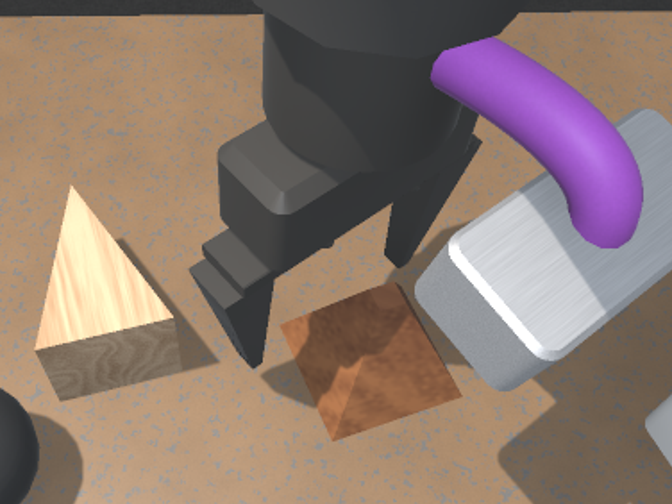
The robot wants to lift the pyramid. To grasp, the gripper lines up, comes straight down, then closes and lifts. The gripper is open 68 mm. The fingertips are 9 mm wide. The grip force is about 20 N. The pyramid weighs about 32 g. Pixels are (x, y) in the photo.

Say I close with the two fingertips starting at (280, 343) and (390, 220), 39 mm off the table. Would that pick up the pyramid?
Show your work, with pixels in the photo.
Way in: clear.
Between the pads: nothing. They close 5 mm to the side of it.
Answer: No
